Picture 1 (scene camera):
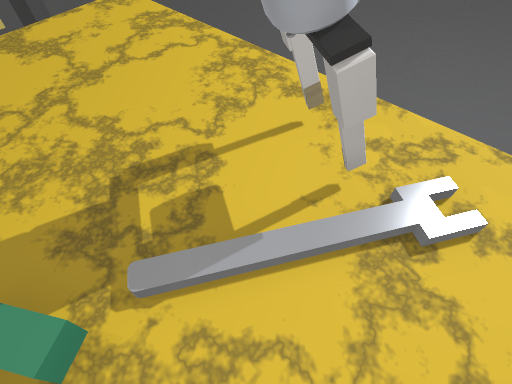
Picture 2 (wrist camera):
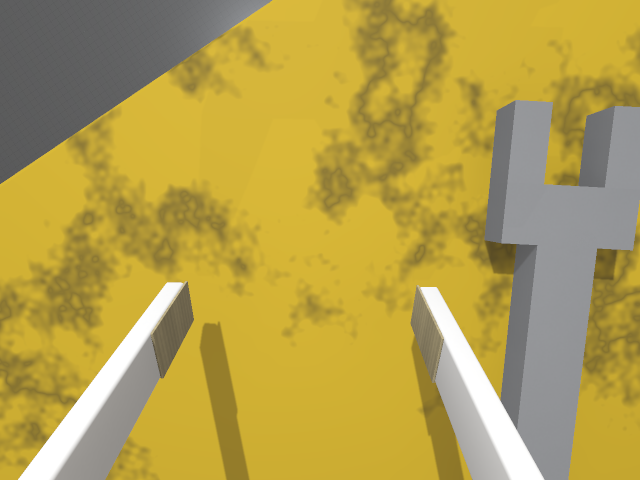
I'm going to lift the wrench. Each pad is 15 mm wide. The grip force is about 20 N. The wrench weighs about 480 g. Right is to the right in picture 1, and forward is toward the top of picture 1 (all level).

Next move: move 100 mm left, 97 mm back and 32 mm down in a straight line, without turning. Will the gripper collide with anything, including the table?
Yes.
